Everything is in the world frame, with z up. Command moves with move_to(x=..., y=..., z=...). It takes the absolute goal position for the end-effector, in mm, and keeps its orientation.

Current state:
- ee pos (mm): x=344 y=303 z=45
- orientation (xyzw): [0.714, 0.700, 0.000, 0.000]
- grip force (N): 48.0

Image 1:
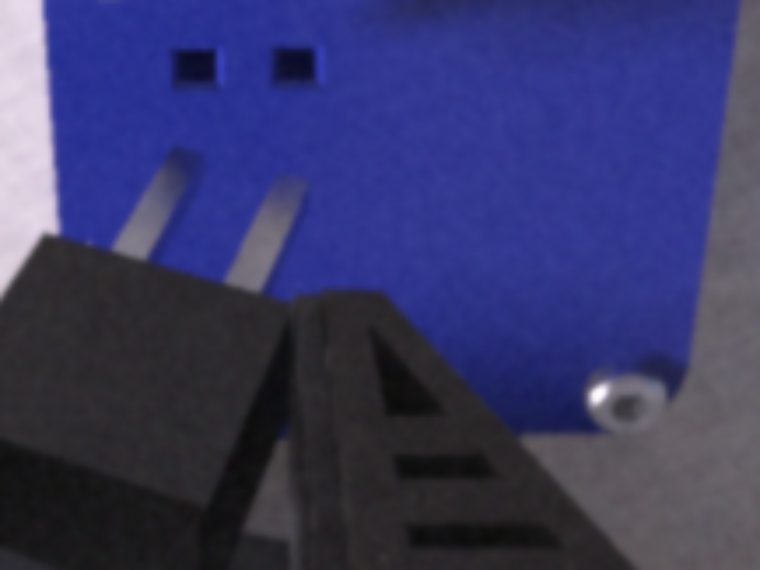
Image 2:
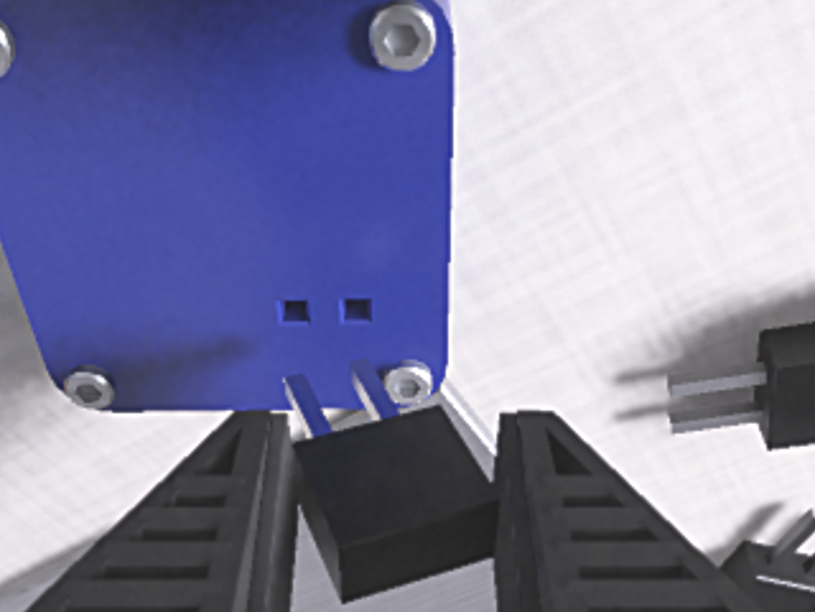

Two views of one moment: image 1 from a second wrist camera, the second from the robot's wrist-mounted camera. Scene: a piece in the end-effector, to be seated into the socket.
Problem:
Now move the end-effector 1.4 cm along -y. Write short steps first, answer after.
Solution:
Now at x=344 y=303 z=45
Move by x=0 y=-14 z=0
x: 344 + 0 = 344
y: 303 - 14 = 289
z: 45 + 0 = 45
Answer: move_to(x=344, y=289, z=45)
